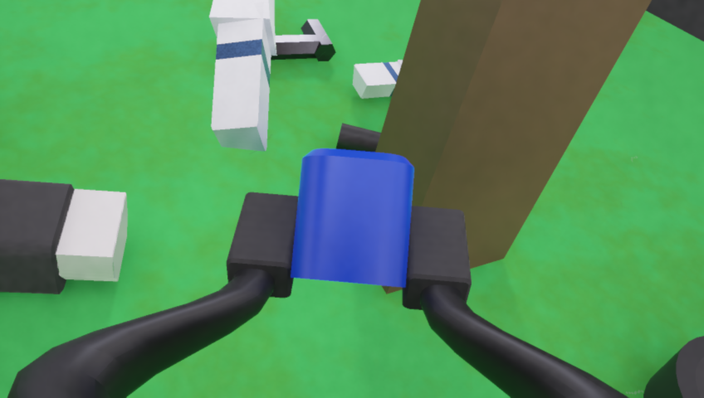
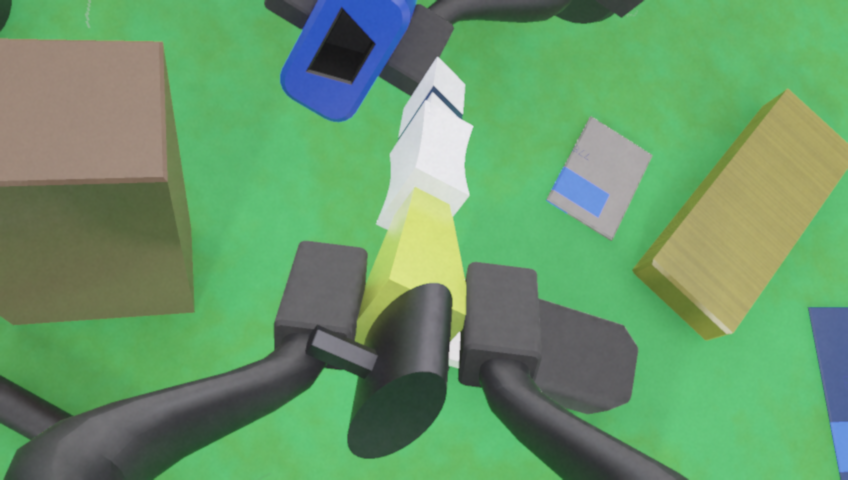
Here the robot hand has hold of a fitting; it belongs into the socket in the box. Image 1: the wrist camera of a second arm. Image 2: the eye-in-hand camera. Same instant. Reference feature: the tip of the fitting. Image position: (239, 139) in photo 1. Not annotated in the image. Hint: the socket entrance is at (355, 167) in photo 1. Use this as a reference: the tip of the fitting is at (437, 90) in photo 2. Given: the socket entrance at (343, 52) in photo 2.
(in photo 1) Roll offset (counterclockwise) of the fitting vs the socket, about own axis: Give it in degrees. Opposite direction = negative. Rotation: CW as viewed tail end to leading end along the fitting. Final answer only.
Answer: +1
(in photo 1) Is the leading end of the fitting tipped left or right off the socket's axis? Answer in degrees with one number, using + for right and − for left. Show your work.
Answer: Leading end at (239, 139)
20 mm back along its center line: (245, 31)
If it were straight, that would be at (251, 26)
The difference has a component of 7.1 px left
At about 5.81 px/mm, that's 7.1 / 5.81 = 1.2 mm
Its tail end leans asin(1.2 / 20) = 3° that way, so its leading end points right
Answer: +3
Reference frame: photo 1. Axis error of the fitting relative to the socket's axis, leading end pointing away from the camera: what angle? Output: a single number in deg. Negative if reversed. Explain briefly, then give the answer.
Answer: Leading end at (239, 139)
20 mm back along its center line: (245, 31)
If it were straight, that would be at (251, 26)
The difference has a component of 5.1 px away from the camera
At about 2.21 px/mm, that's 5.1 / 2.21 = 2.3 mm
Its tail end leans asin(2.3 / 20) = 7° that way, so its leading end points towards the camera
Answer: -7
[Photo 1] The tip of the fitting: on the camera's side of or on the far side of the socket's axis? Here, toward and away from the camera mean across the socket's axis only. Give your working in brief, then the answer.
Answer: Photo 1: leading end at (239, 139), socket at (355, 167)
Photo 2: leading end at (437, 90), socket at (343, 52)
Let g be the gap along the axis, d the offset away from photo 1's camera, and s the offset to the right in photo 1
s ≈ -20.3 mm
In photo 1 it looks 3.0 mm out along the axis: 0.98 g - 0.18 d - 0.02 s = 3.0
In photo 2 it looks -2.6 mm out along the axis: 0.36 g + 0.93 d + 0.06 s = -2.6
Solving: g = 2.2 mm, d = -2.3 mm
Answer: Camera's side
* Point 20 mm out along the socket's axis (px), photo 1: (365, 57)
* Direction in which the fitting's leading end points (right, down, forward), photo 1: [-0.01, 0.97, -0.24]
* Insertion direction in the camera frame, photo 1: [-0.09, 0.99, -0.13]
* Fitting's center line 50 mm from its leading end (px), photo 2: (416, 248)
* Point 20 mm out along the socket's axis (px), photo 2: (324, 87)
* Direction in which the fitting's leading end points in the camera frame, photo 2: [0.08, -0.63, 0.77]
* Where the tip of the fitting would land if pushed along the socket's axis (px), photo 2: (437, 86)
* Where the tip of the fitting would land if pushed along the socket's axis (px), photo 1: (237, 152)
